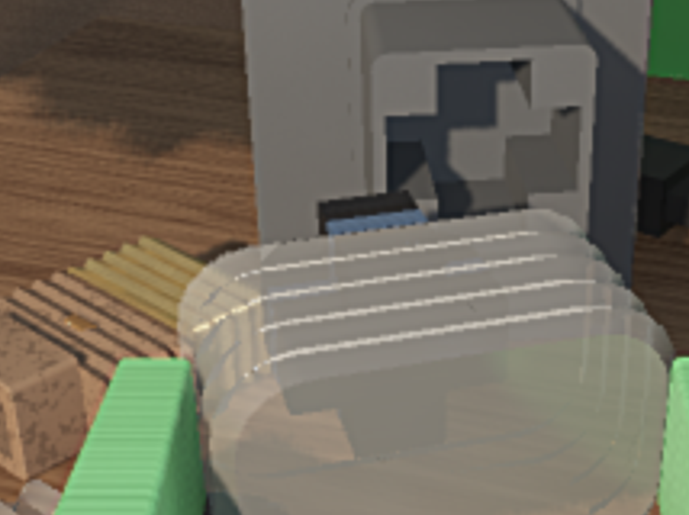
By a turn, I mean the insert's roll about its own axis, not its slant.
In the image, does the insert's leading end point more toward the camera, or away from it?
Away
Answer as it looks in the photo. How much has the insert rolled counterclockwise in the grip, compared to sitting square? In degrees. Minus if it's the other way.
0
